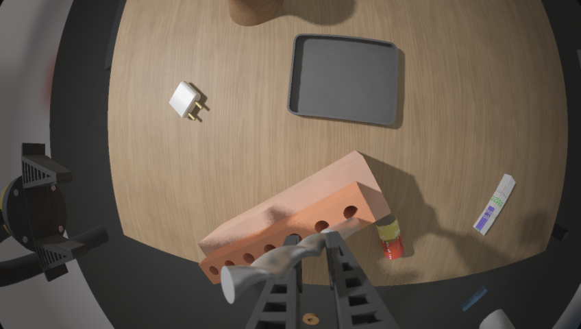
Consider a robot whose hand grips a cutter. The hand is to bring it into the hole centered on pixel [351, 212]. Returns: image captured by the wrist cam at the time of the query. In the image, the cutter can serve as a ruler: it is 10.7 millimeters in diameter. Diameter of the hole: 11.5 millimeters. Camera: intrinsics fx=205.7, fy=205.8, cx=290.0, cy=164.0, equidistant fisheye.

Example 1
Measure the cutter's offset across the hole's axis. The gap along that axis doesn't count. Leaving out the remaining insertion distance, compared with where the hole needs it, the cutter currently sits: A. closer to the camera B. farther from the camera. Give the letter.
B
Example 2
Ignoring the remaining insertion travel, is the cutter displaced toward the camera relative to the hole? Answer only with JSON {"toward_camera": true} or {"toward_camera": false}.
{"toward_camera": false}
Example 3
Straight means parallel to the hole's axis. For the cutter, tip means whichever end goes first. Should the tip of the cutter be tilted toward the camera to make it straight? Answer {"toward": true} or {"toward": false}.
{"toward": true}
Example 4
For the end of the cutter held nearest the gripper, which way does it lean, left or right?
left
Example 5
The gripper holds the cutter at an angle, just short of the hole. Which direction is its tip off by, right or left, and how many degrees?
Right, 16 degrees
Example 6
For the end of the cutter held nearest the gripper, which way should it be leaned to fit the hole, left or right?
right
